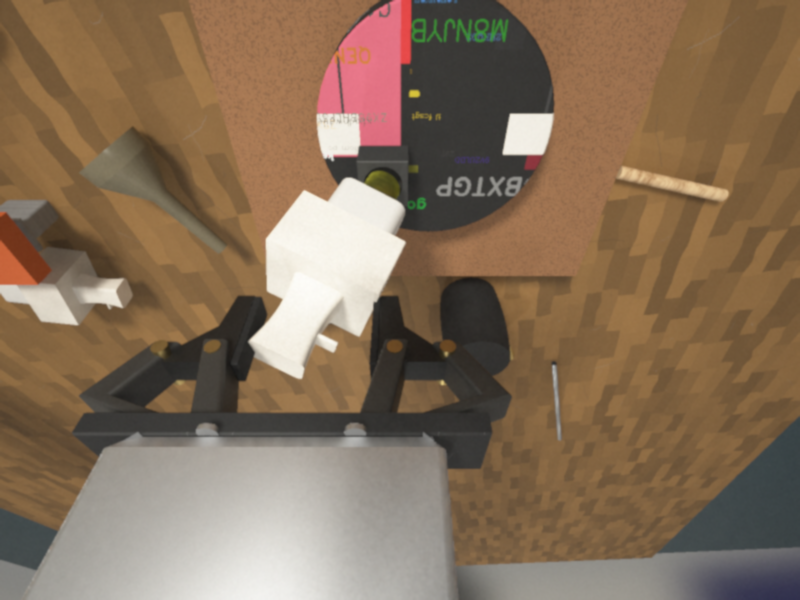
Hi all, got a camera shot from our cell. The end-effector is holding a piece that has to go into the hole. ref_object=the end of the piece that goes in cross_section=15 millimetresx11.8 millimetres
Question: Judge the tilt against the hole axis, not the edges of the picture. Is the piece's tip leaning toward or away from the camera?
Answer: It's leaning toward the camera.

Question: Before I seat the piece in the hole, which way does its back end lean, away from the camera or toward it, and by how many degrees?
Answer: Away from the camera, by 12 degrees.

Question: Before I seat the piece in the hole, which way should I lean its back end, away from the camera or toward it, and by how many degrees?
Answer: Toward the camera, by 12 degrees.

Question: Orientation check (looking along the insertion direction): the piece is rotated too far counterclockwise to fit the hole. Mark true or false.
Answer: False

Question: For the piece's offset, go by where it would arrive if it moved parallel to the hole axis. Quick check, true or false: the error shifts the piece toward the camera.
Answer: True

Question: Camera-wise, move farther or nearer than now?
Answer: Farther

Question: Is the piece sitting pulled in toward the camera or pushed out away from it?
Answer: Pulled in toward the camera, 2 mm.

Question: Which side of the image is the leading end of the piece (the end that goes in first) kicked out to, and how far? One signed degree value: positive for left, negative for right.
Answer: -20°

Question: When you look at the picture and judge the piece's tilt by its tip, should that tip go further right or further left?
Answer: The tip should go further left.

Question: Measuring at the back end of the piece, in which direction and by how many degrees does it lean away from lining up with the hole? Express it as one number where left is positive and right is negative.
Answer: +20°
